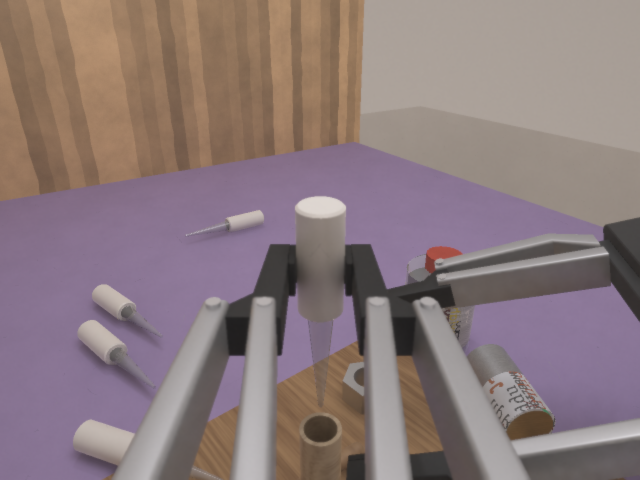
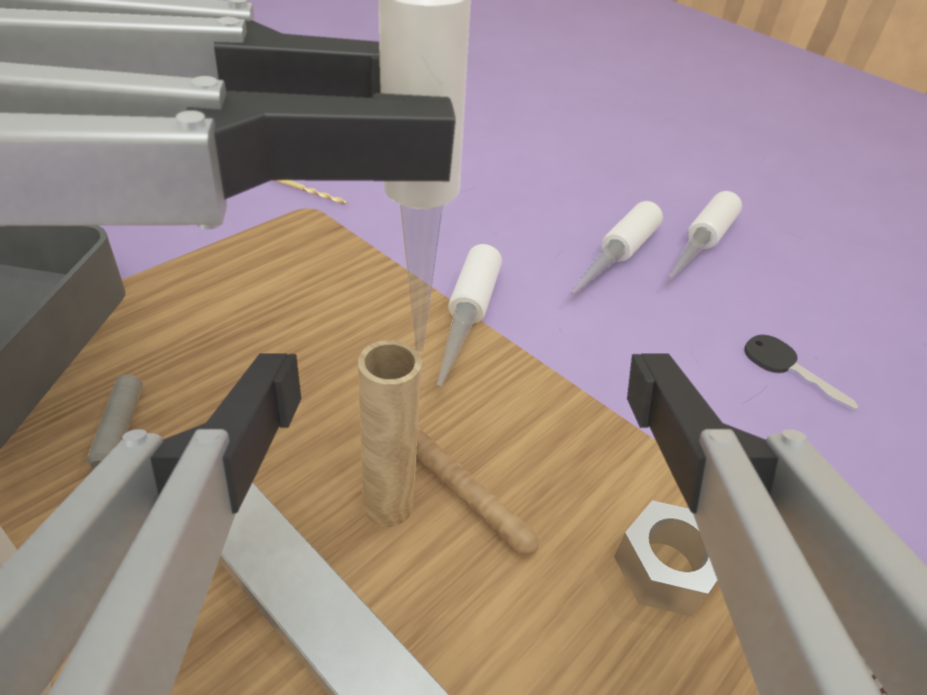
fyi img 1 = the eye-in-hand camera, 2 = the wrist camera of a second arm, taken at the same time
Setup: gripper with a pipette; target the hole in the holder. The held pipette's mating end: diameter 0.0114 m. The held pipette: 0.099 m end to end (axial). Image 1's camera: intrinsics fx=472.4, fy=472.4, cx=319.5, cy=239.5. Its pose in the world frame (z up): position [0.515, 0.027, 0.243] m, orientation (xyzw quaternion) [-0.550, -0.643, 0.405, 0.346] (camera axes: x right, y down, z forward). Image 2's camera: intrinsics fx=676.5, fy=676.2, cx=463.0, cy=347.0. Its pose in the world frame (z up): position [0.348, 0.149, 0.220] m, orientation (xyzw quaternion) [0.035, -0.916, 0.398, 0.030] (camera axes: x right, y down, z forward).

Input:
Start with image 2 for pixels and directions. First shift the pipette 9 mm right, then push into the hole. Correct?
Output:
No. That move goes the wrong way. Shift the pipette 9 mm left. Then push it straight in.
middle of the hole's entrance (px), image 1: [320, 428]
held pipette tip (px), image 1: [320, 405]
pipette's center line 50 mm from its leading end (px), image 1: [320, 316]
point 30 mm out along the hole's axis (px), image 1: [320, 376]
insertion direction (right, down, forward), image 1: [0.00, 0.90, 0.43]
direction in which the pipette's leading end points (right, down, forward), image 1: [0.00, 0.89, 0.46]
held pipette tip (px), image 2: [419, 348]
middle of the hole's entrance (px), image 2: [389, 361]
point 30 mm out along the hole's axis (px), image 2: [390, 282]
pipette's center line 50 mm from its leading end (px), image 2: [421, 202]
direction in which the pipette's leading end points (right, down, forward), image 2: [-0.05, 0.73, 0.68]
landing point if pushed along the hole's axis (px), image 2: [418, 361]
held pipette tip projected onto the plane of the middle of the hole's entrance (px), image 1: [320, 413]
